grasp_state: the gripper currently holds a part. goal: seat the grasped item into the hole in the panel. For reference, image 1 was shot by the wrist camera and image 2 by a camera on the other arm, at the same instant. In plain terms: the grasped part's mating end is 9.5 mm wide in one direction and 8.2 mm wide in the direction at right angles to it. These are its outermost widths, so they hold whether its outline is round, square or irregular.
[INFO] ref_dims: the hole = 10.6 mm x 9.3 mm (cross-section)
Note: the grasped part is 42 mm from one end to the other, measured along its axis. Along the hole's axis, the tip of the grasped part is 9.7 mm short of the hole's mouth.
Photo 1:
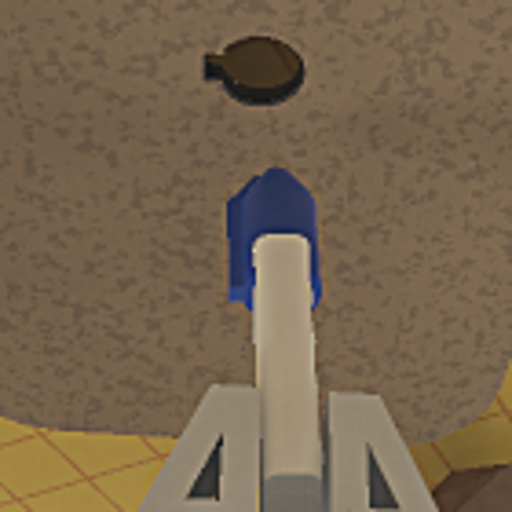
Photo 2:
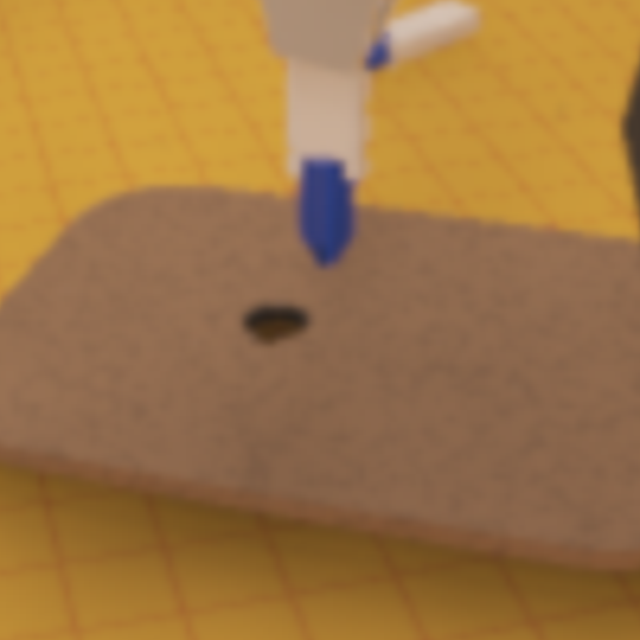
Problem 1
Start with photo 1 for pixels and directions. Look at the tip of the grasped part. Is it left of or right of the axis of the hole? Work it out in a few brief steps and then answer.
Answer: Tip at (276, 179), hole at (260, 72)
Gap along the axis ≈ 9.7 mm
Pushed straight in, it lands at (278, 121)
Its miss has a component of 20.4 px right
Scale that way ≈ 8.84 px/mm
Offset = 20.4 / 8.84 = 2.3 mm
Answer: Right

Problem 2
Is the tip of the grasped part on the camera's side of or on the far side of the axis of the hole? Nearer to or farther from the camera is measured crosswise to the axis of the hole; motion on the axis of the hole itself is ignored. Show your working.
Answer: Photo 1: tip at (276, 179), hole at (260, 72)
Photo 2: tip at (327, 260), hole at (276, 320)
Let g be the gap along the axis, d the offset away from photo 1's camera, and s the offset to the right in photo 1
s ≈ 2.3 mm
In photo 1 it looks 11.6 mm out along the axis: 0.62 g + 0.78 d - 0.01 s = 11.6
In photo 2 it looks 8.4 mm out along the axis: 0.86 g - 0.14 d + 0.5 s = 8.4
Solving: g = 9.6 mm, d = 7.3 mm
Answer: Far side

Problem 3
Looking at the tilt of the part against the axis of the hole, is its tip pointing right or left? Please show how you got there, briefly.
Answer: Tip at (276, 179)
30 mm back along its center line: (286, 397)
If it were straight, that would be at (269, 396)
The difference has a component of 17.7 px right
At about 10.63 px/mm, that's 17.7 / 10.63 = 1.7 mm
Its back end leans asin(1.7 / 30) = 3° that way, so its tip points left
Answer: Left
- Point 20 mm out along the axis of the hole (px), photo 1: (253, 196)
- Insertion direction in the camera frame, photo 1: [-0.02, -0.68, 0.73]
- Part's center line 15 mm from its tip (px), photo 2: (327, 162)
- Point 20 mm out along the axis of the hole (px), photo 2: (272, 197)
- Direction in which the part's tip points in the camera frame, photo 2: [0.05, 0.90, 0.44]
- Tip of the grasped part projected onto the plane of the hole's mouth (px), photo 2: (328, 318)
